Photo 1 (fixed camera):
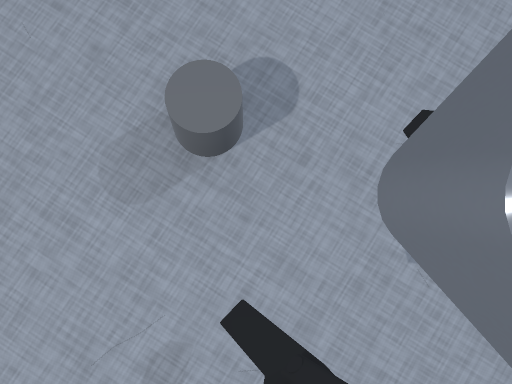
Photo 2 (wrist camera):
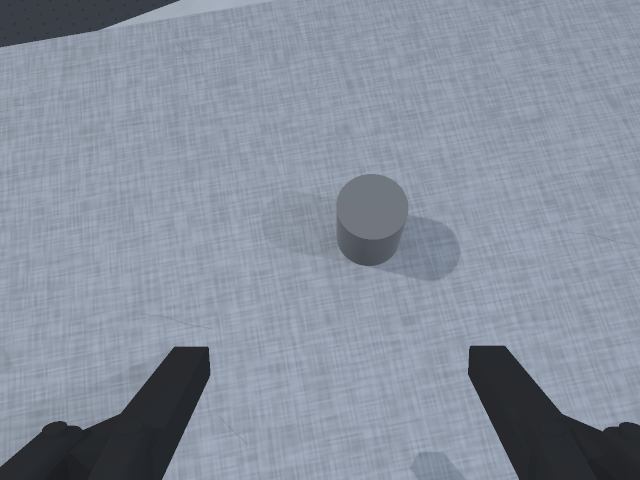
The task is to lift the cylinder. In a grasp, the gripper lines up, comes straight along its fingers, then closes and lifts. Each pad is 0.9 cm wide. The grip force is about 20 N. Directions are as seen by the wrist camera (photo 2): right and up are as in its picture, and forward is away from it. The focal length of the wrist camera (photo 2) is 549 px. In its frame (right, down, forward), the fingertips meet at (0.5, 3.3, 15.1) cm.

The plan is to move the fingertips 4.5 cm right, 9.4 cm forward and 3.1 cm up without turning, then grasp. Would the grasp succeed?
No.

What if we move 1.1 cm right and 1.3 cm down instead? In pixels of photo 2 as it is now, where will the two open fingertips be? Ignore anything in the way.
(251, 408) and (510, 408)
